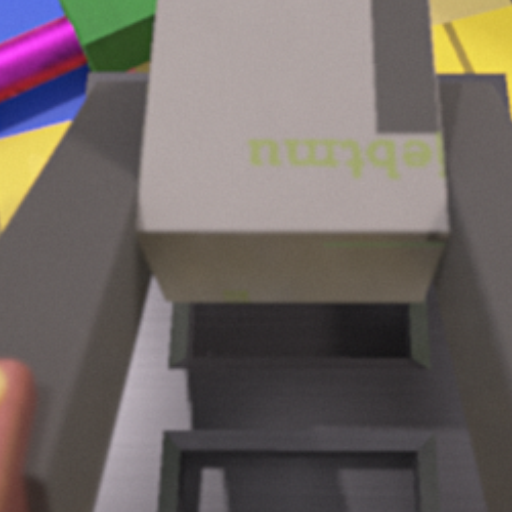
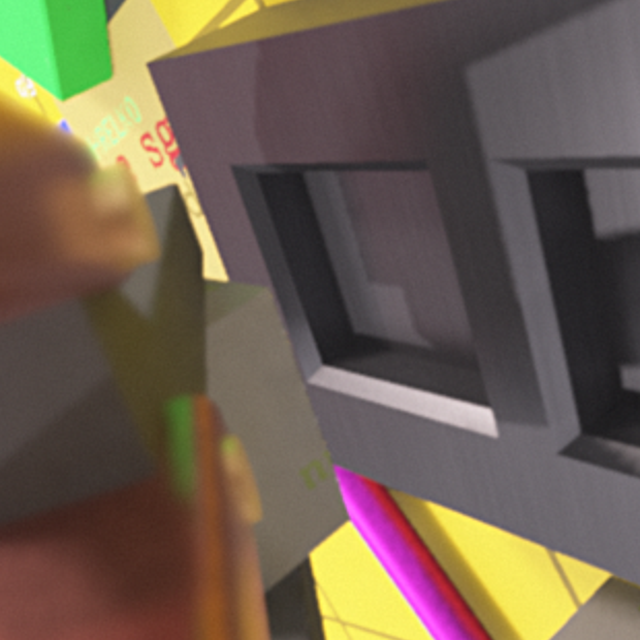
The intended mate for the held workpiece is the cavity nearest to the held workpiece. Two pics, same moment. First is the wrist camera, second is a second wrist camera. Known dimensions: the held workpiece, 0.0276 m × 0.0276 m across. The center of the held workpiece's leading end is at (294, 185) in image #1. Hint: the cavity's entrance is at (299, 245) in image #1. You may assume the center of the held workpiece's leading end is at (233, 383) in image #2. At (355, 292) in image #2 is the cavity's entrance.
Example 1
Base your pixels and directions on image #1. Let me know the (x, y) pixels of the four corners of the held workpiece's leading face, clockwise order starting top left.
(182, 83), (407, 83), (422, 302), (165, 302)
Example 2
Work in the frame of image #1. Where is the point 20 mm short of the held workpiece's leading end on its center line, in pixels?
(292, 97)
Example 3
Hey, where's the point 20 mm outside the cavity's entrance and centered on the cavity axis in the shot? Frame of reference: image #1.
(298, 183)
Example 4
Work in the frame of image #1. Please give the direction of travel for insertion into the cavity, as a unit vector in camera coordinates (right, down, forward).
[0.01, 0.48, 0.88]
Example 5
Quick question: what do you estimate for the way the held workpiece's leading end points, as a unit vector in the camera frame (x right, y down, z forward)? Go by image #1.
[0.01, 0.48, 0.88]
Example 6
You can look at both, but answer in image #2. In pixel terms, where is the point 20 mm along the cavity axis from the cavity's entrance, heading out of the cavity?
(230, 378)
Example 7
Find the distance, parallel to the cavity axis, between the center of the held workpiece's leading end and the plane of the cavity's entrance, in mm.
20.2 mm
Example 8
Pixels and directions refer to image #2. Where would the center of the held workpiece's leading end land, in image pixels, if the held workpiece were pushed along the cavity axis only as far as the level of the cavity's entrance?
(358, 296)
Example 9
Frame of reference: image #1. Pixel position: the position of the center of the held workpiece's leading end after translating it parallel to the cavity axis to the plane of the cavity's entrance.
(295, 248)
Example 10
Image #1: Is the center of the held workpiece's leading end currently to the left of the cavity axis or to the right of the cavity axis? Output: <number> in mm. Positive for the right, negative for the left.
-0.5
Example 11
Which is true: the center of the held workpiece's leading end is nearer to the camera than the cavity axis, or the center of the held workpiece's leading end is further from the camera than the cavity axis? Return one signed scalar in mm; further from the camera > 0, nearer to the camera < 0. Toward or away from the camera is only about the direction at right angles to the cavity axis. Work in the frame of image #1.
-0.4
